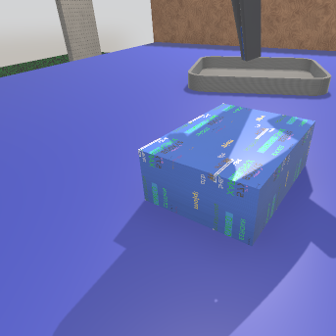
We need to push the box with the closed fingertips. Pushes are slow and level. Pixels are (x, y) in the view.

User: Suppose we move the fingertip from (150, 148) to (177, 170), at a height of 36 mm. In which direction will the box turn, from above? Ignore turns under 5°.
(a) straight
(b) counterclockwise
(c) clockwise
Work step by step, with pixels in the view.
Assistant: In the view, it goes mostly right.
The center of mass is at (234, 158). Projected to the push's height, it's at (234, 150).
The push's line passes below the center of mass.
Pushing right, below the center of mass, turns it counterclockwise.
Answer: b
